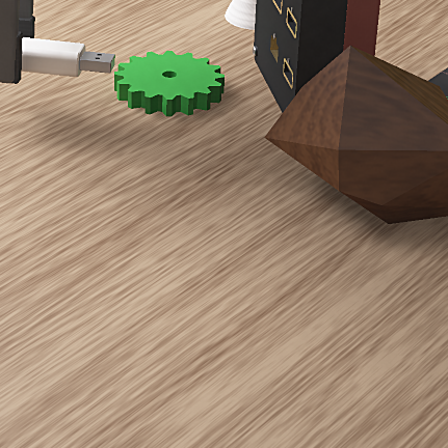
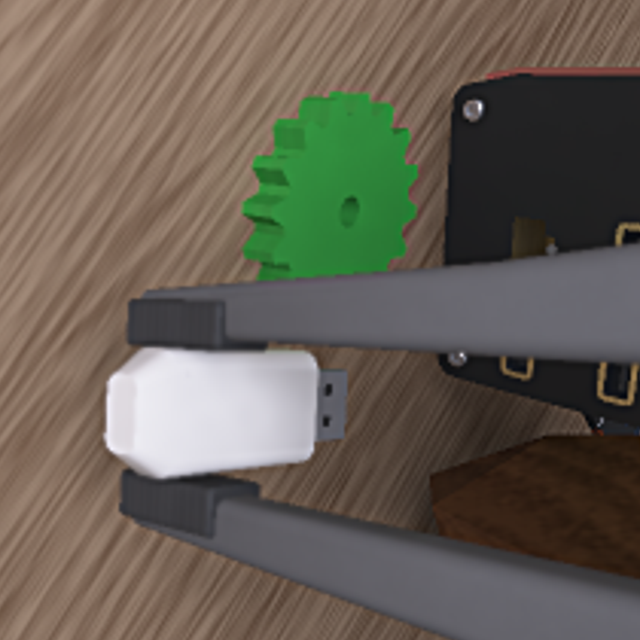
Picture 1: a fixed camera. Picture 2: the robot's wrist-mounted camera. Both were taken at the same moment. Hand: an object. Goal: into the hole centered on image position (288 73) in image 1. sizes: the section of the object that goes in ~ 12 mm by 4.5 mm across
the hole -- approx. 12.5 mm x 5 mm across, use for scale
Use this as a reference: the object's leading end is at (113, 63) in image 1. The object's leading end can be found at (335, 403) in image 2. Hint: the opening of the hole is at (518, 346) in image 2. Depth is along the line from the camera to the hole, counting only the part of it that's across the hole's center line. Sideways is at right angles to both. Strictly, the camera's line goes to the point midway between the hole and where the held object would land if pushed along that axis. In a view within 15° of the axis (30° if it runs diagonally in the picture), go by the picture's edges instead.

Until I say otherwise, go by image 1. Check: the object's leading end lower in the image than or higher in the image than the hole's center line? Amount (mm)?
Higher, 8 mm

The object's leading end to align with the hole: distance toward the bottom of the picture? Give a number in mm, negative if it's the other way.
+8

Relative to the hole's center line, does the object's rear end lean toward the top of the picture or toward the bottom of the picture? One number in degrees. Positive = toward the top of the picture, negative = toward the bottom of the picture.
+9.2

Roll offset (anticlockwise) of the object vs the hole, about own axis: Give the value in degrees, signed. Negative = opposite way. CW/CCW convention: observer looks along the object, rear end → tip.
+10.0

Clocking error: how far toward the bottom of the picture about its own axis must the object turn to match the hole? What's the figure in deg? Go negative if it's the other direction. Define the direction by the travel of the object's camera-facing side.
+10.0

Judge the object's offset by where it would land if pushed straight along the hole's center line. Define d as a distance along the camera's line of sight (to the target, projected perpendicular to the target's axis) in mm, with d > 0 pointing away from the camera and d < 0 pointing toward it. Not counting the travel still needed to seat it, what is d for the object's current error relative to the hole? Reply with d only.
7

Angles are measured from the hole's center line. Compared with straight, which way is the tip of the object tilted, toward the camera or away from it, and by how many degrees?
Toward the camera, 14.4°
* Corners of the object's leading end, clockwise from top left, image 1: (115, 54), (114, 65), (110, 73), (111, 62)
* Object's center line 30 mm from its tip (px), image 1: (35, 55)
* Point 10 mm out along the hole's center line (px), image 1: (263, 74)
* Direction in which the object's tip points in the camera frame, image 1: [0.99, 0.11, -0.02]
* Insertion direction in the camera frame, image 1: [0.97, -0.09, 0.21]
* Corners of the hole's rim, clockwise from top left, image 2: (510, 316), (532, 321), (526, 375), (505, 369)
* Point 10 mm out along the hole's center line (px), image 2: (493, 358)
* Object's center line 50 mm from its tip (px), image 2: (125, 413)
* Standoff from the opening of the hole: 67 mm
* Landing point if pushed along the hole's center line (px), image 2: (539, 309)
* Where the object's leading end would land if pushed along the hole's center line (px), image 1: (282, 54)

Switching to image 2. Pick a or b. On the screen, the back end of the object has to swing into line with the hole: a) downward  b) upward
a
